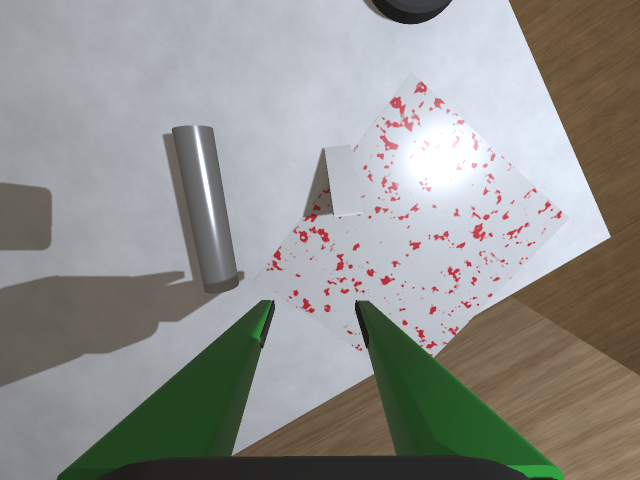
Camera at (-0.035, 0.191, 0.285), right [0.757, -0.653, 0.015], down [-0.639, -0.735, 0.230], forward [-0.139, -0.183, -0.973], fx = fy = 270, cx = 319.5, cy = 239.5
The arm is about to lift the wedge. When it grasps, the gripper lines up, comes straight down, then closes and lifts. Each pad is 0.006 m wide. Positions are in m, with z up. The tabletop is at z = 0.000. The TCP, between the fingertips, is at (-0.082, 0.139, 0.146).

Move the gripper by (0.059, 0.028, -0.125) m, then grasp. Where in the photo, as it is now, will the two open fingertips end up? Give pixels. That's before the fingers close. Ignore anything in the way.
(319, 187) and (365, 188)

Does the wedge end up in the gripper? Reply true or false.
true
